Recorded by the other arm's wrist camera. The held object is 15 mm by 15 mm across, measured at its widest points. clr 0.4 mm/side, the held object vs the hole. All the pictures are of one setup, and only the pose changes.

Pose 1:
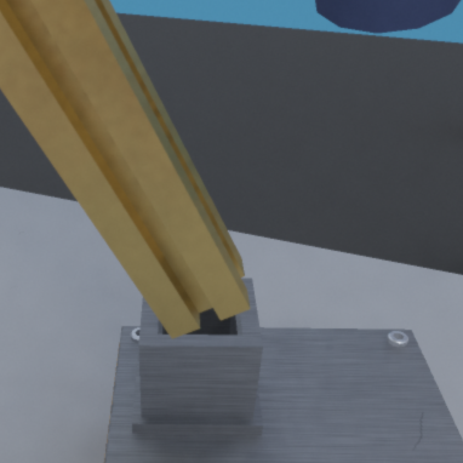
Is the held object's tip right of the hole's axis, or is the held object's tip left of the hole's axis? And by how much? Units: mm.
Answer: right, 2 mm

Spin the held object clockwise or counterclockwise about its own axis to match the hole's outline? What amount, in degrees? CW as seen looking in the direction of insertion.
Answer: clockwise, 1°

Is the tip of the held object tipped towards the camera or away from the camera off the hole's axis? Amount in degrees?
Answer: away, 6°
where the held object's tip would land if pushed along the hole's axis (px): (204, 354)

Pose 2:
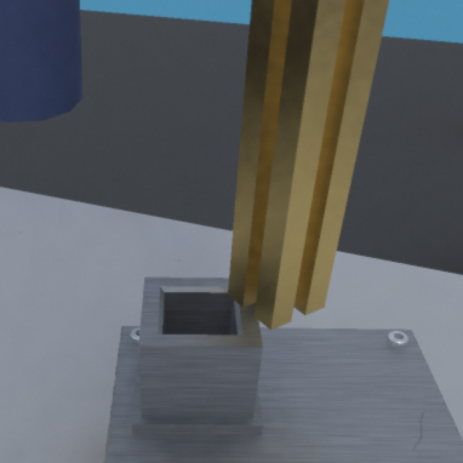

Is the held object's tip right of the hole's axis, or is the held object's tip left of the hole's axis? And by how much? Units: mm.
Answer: right, 16 mm

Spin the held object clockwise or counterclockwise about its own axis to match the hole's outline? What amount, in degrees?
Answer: clockwise, 33°

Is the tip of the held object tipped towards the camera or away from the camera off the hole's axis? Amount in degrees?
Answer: 0°
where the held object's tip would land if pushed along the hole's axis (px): (275, 301)

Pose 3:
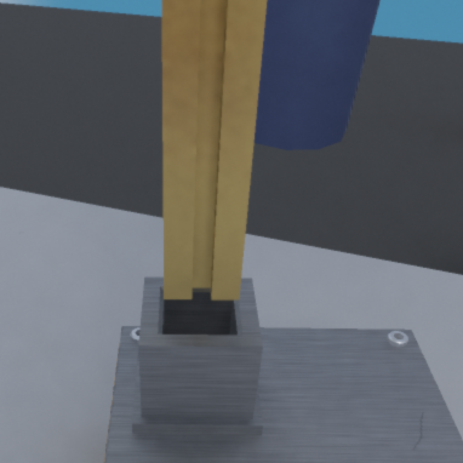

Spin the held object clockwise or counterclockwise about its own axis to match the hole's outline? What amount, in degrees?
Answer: 0°

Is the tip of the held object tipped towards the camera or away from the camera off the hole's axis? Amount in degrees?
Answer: 0°
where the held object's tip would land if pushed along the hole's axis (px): (199, 310)

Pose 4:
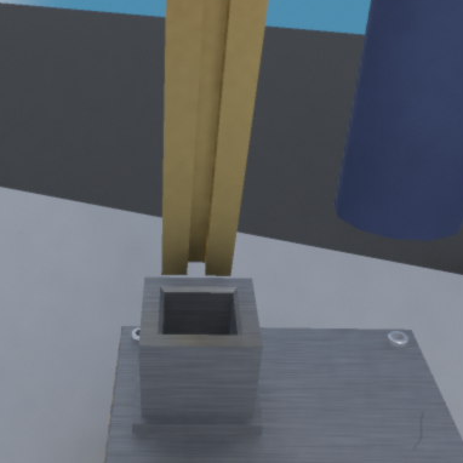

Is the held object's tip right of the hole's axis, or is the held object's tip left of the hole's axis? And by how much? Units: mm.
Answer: left, 1 mm

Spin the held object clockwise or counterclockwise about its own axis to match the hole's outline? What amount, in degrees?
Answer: clockwise, 1°

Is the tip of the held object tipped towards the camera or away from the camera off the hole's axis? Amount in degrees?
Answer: away, 10°
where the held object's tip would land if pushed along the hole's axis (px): (194, 279)

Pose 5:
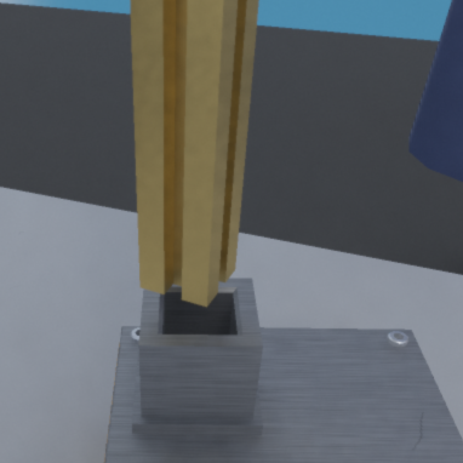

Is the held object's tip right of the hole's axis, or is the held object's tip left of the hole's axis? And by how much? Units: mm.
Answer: left, 3 mm

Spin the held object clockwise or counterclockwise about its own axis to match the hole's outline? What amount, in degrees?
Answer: counterclockwise, 26°

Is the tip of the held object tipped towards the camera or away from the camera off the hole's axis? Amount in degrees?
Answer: 0°
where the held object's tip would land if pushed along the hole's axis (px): (187, 309)

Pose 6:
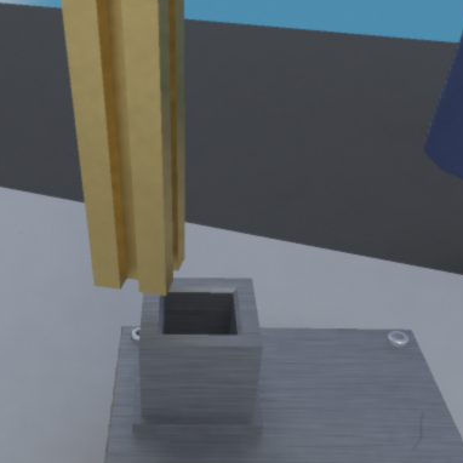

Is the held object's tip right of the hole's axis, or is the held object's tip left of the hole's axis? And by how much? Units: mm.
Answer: left, 12 mm

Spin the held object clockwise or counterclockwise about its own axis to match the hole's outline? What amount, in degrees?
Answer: counterclockwise, 15°

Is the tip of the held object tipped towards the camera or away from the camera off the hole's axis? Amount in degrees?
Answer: towards, 2°
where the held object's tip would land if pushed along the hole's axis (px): (142, 308)

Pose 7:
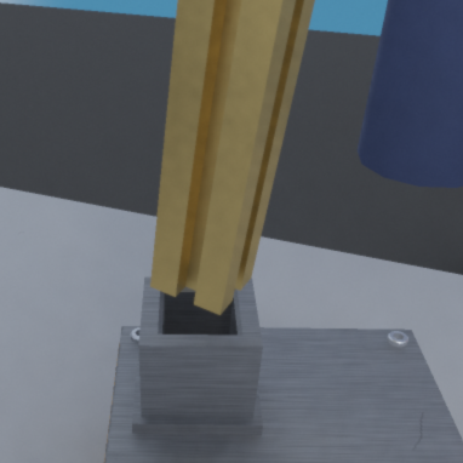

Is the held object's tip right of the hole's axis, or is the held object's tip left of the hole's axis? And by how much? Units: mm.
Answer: 0 mm

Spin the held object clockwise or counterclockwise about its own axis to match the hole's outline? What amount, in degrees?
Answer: counterclockwise, 28°

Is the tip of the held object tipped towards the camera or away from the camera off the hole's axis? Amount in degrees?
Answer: away, 1°
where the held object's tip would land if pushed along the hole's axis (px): (199, 327)

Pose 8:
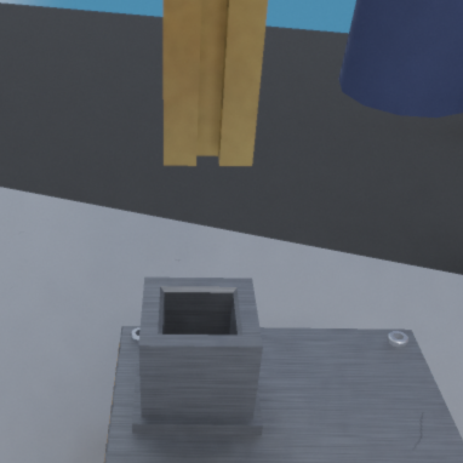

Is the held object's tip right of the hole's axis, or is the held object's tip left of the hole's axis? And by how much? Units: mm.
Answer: 0 mm

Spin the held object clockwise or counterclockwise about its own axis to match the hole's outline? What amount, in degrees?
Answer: 0°

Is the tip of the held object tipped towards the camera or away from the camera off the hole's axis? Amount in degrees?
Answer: 0°
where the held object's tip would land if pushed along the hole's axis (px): (199, 309)
